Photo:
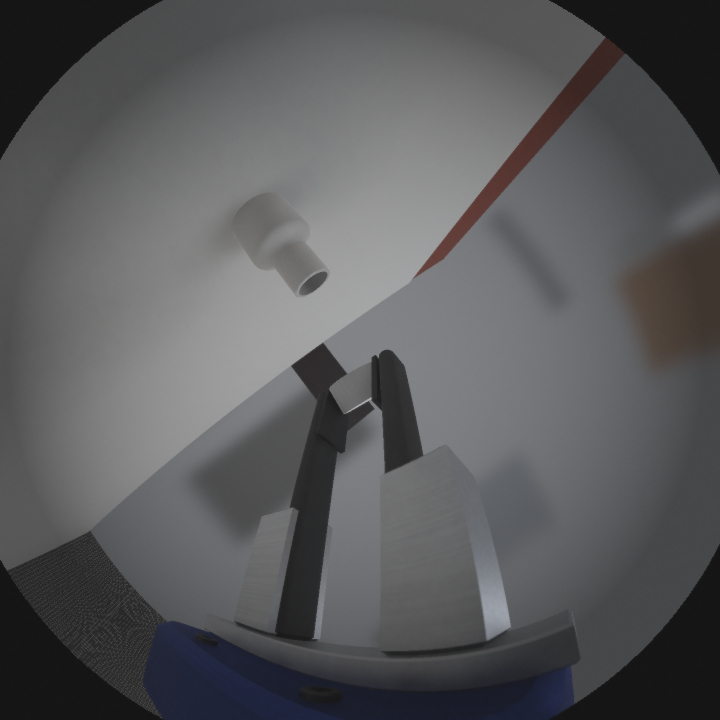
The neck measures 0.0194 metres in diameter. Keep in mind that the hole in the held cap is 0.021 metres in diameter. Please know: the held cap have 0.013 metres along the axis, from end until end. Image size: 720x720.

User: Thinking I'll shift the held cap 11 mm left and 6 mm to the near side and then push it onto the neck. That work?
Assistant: No. That move goes the wrong way. Swing the held cap's back end 6.7 degrees right and 8.3 degrees to the far side, pivoting on its leading end. Move the held cap 11 mm right and 6 mm to the near side. Then push it straight on.
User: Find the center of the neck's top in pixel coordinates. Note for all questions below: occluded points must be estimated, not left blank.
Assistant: (313, 283)
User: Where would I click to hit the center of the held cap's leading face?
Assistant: (352, 375)
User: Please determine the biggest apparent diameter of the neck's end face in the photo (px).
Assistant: 43
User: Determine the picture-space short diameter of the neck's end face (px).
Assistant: 16
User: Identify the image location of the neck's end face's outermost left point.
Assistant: (296, 297)
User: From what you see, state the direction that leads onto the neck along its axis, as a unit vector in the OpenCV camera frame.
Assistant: [-0.61, -0.79, 0.05]
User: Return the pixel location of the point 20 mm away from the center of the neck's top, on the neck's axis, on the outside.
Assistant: (340, 317)
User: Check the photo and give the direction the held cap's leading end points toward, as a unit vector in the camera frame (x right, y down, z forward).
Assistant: [-0.51, -0.84, 0.19]
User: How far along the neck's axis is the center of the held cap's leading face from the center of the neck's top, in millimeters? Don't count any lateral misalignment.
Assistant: 43 mm
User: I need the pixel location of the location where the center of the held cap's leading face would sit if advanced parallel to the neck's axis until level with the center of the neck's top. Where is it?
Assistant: (296, 302)
